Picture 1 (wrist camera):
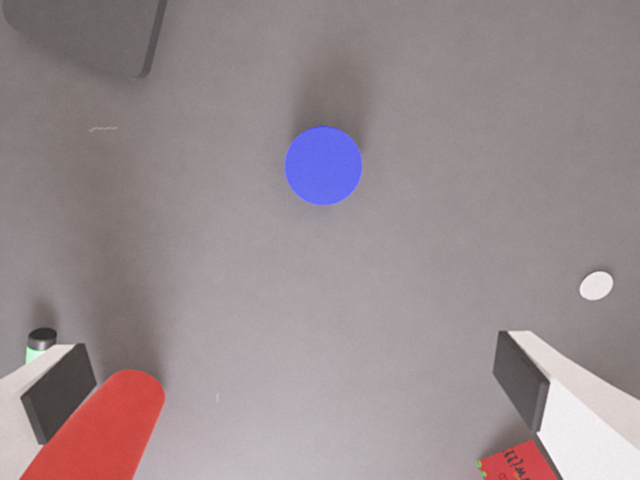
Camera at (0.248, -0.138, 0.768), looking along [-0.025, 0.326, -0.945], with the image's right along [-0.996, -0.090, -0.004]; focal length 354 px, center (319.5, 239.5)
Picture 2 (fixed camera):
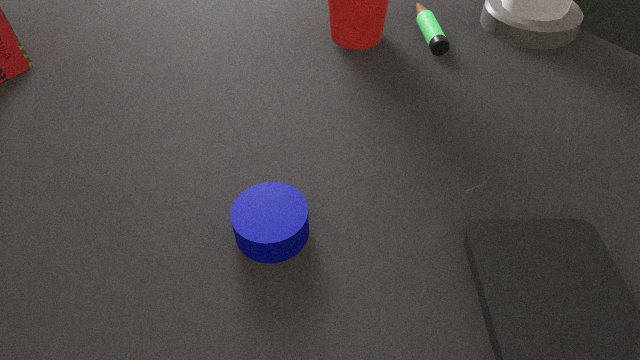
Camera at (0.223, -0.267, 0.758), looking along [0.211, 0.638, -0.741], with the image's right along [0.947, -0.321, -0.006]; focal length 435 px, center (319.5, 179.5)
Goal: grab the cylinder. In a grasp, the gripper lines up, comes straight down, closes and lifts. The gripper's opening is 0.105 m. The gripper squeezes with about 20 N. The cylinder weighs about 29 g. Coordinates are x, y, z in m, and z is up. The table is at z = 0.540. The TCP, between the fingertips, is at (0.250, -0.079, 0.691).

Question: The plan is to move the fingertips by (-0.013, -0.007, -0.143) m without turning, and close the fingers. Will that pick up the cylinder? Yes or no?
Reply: No

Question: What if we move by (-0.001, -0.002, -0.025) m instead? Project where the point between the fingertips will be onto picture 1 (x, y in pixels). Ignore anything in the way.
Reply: (301, 304)

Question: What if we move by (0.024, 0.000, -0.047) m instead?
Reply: (238, 274)

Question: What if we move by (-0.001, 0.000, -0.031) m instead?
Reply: (302, 299)

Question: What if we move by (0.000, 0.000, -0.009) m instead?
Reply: (293, 337)
